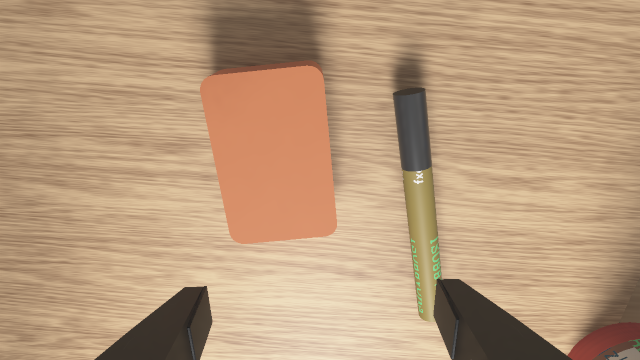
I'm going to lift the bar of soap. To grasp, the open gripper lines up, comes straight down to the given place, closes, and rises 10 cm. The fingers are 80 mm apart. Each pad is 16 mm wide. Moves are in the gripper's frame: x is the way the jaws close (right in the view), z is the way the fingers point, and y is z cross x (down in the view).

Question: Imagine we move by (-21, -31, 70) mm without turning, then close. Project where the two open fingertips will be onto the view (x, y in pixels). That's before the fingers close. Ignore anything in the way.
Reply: (194, 159) and (357, 154)

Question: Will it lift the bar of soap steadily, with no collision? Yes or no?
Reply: Yes

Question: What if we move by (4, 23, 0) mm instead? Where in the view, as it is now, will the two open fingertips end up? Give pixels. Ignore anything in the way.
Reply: (229, 354) and (441, 347)

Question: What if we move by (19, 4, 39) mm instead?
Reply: (274, 253) and (451, 248)

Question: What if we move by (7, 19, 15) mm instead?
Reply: (241, 317) and (437, 311)
